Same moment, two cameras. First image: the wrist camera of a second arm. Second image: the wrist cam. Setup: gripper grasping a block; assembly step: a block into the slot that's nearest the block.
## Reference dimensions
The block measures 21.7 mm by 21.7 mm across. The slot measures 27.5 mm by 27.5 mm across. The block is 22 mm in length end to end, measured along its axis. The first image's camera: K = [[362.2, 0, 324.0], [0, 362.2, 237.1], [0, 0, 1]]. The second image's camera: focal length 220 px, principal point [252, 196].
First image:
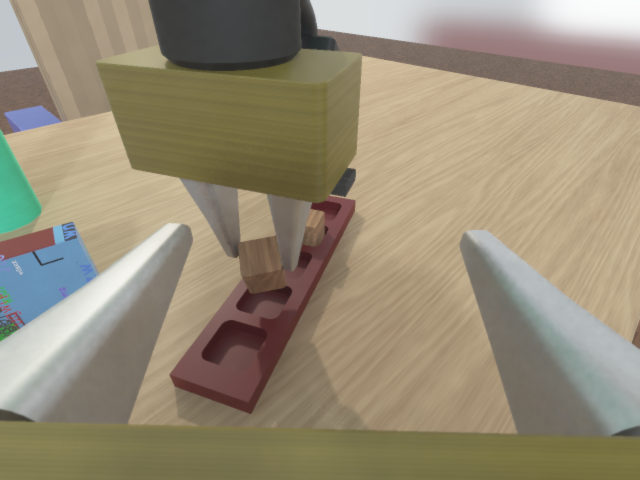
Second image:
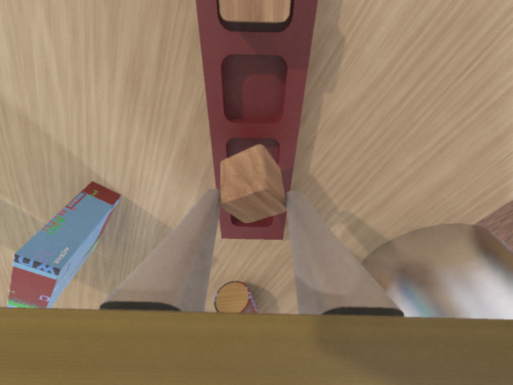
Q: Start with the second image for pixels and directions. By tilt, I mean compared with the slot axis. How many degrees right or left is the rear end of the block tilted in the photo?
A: 6° right.
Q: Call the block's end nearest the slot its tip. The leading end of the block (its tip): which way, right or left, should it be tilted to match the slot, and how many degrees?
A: Right, 6°
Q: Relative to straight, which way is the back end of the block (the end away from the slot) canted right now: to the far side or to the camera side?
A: Far side
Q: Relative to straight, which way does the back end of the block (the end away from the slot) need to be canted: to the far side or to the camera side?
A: Camera side
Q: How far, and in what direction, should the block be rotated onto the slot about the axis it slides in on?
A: 30 degrees clockwise
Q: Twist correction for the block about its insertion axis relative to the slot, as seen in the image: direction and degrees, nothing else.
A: clockwise 30°
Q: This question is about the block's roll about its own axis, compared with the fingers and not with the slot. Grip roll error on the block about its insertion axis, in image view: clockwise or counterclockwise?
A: counterclockwise
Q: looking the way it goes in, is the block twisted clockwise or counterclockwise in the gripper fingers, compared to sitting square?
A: counterclockwise
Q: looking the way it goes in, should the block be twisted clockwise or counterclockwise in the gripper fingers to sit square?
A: clockwise
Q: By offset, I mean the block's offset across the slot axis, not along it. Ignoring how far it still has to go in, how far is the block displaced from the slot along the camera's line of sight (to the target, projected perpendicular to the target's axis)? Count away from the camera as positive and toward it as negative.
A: -5.8 mm
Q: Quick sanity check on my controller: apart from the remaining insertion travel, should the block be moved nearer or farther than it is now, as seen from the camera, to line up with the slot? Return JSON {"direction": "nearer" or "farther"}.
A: {"direction": "farther"}
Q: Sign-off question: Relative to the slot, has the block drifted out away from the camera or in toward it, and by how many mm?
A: In toward the camera, 5.8 mm
